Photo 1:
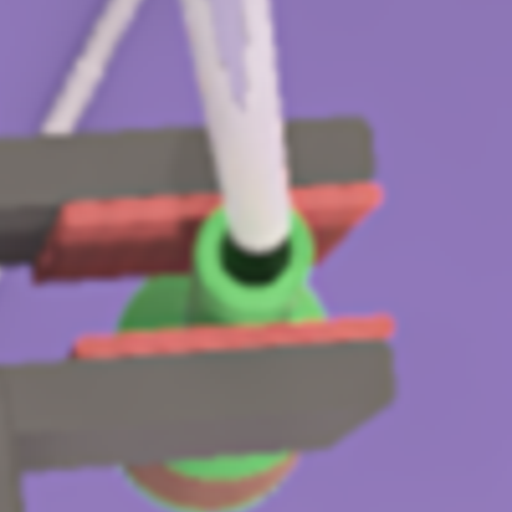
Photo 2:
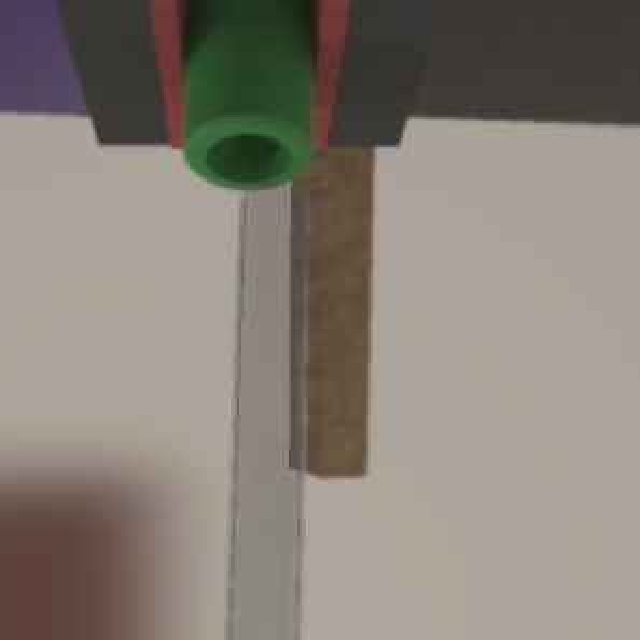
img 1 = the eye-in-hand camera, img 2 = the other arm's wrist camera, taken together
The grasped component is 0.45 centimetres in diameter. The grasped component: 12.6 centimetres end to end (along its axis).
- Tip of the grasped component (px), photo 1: (259, 218)
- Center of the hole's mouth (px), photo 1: (255, 251)
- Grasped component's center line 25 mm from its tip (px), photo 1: (245, 132)
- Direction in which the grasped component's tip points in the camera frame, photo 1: [0.13, -0.04, 0.99]
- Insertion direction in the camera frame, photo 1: [0.02, -0.01, 1.00]
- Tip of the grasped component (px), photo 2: (274, 203)
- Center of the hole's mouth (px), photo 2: (248, 159)
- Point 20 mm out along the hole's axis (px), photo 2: (244, 461)
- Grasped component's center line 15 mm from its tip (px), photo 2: (268, 418)
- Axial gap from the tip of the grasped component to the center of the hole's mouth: 2.8 mm
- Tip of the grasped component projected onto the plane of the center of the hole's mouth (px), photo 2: (274, 162)
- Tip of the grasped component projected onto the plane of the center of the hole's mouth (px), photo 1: (256, 228)
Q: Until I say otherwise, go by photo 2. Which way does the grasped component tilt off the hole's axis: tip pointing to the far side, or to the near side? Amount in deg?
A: Far side, 6°
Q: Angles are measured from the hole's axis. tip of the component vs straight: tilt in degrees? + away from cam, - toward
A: +6°
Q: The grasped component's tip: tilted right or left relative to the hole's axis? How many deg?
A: Right, 1°
